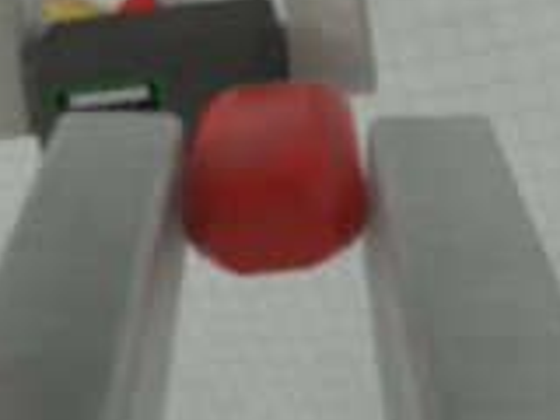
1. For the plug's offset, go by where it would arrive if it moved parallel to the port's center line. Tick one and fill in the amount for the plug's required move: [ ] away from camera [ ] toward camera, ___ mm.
Away from camera, 5.4 mm
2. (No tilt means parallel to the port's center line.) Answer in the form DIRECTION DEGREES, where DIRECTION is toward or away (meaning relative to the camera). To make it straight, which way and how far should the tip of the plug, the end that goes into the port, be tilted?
toward 6
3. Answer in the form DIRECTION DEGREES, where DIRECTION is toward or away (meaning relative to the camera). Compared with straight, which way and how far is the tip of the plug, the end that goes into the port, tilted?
away 6
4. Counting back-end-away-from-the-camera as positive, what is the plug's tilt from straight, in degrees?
-6 degrees
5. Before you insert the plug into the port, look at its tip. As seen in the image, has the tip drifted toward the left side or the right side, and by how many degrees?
The right side, 2 degrees
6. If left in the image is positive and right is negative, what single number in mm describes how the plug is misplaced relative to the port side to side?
-20.0 mm
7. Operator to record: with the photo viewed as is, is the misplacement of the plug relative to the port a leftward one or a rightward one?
Rightward
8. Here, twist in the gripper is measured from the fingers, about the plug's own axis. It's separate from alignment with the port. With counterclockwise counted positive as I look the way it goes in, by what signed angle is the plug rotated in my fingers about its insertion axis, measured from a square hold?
8°
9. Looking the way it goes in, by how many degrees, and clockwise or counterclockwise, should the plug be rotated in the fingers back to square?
It should be rotated 8° clockwise back to square.
